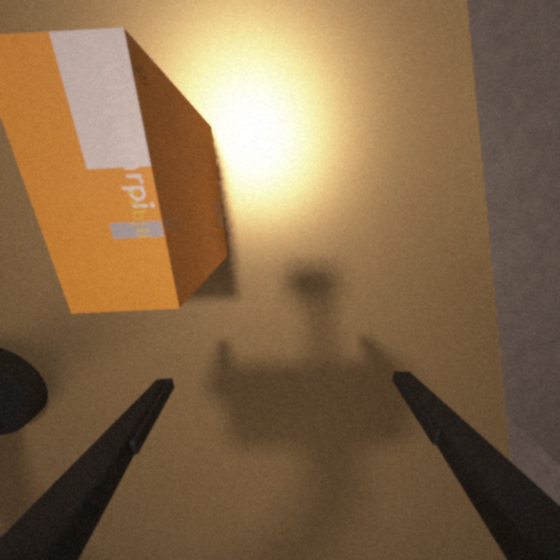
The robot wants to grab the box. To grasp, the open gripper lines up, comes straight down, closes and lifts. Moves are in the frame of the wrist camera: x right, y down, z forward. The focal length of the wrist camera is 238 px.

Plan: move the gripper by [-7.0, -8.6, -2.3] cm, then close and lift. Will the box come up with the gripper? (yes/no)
yes

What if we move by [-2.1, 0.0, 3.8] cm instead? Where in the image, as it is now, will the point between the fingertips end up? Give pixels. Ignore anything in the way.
[250, 355]

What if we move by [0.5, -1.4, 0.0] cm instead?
[292, 349]

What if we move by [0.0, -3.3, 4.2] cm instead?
[282, 303]

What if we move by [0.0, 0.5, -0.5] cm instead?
[283, 393]
